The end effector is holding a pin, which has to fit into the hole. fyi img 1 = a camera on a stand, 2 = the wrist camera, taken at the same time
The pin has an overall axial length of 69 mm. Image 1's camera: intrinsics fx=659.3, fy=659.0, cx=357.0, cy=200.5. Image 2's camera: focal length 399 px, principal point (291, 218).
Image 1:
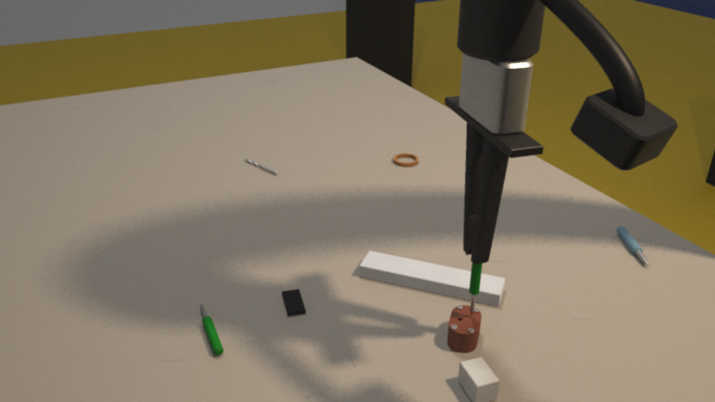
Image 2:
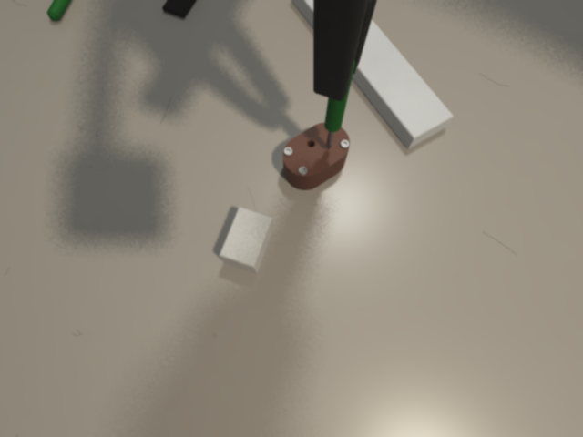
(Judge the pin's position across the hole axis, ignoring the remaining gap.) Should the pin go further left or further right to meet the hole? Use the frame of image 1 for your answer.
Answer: left

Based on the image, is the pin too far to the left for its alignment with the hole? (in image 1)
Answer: No

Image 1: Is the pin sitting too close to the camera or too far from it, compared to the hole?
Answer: Too far

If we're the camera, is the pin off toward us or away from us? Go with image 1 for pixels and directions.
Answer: away from us

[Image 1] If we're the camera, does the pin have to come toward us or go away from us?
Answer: toward us
